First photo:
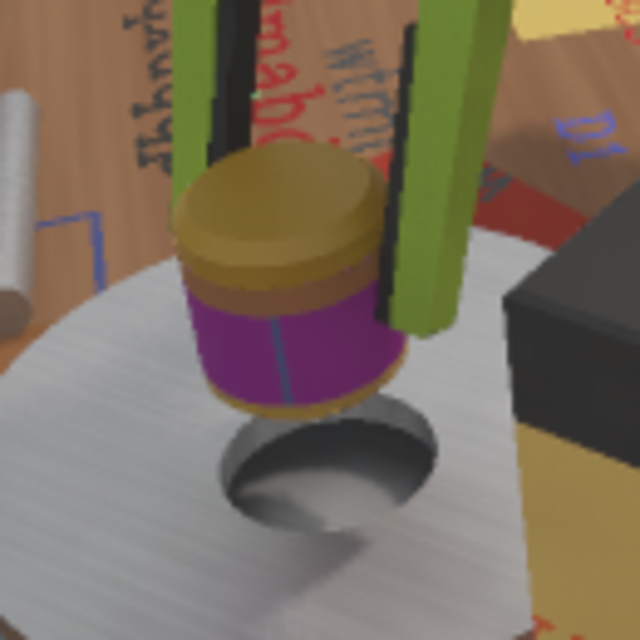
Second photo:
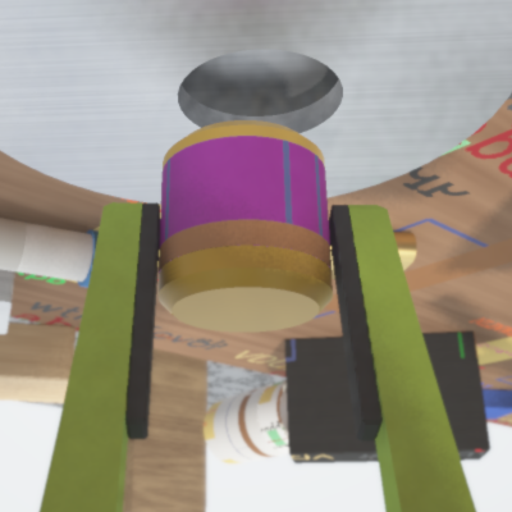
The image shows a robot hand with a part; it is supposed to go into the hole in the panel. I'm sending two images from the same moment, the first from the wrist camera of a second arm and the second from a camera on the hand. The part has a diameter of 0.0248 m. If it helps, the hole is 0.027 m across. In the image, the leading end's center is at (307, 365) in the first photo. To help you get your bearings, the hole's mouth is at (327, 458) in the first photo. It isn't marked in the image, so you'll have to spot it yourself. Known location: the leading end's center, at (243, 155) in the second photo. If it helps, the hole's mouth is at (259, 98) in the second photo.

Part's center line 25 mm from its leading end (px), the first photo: (277, 190)
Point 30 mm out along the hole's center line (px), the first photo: (292, 255)
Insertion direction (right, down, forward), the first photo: [0.04, 0.69, 0.72]
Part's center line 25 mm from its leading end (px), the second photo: (245, 310)
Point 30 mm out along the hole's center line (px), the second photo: (264, 271)
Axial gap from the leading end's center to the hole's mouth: 11.7 mm
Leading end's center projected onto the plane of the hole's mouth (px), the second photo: (242, 91)
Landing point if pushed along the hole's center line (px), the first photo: (320, 440)
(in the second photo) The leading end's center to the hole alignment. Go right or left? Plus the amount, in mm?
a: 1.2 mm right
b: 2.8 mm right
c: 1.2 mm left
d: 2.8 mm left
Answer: b
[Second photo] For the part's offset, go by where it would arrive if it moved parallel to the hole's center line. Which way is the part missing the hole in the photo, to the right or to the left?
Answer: It's missing it to the left.
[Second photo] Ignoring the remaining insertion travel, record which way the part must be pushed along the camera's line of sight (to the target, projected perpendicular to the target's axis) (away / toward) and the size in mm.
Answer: Away, 2.3 mm
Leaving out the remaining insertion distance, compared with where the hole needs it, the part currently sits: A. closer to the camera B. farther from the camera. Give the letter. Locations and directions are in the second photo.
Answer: A
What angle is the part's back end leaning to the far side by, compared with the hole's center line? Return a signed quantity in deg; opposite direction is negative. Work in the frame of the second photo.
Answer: 0.0
